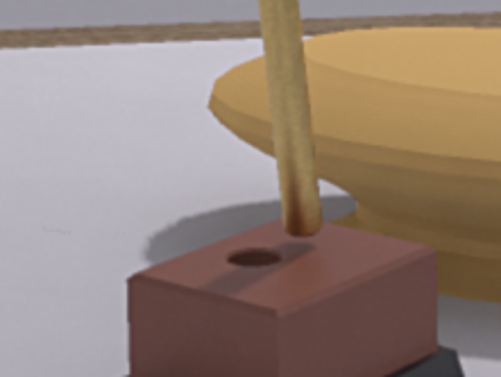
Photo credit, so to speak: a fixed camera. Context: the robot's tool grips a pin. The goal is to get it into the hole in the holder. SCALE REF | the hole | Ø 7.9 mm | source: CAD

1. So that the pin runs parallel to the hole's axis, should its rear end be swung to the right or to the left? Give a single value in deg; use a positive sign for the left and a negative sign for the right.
-5

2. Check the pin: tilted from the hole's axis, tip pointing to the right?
Yes

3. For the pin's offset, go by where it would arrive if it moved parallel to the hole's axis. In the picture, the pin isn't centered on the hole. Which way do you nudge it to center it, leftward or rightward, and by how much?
Leftward, 7.2 mm

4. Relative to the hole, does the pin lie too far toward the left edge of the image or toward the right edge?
It lies too far toward the right edge.

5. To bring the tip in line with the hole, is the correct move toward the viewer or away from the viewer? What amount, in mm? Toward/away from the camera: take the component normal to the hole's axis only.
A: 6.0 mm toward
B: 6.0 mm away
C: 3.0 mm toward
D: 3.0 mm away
A

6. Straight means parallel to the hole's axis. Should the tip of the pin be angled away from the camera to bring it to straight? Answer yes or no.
no

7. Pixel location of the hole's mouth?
(254, 257)

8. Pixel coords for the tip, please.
(304, 231)

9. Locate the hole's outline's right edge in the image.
(281, 256)

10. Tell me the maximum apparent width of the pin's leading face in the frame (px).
31 px

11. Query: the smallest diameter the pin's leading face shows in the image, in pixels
13 px

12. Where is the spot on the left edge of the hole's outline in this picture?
(226, 257)

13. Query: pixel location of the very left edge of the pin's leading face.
(288, 232)

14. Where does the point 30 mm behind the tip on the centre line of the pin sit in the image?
(282, 35)

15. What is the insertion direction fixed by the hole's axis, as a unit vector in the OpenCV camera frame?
[0.02, 0.99, 0.10]

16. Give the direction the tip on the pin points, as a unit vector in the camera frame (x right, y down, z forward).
[0.10, 0.97, 0.21]

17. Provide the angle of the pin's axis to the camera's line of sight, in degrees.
66°

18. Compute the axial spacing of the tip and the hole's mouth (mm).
1.7 mm

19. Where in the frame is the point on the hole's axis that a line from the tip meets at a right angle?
(254, 245)

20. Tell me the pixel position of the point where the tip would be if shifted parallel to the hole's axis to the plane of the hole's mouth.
(304, 242)
